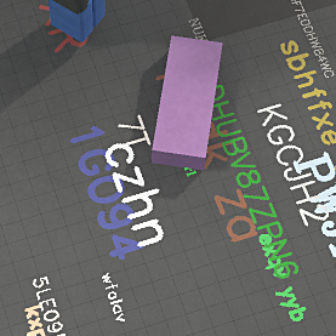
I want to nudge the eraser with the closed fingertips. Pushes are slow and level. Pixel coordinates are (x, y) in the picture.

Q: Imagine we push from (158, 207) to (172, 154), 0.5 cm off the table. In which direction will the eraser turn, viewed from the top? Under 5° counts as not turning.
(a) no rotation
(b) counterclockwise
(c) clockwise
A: a
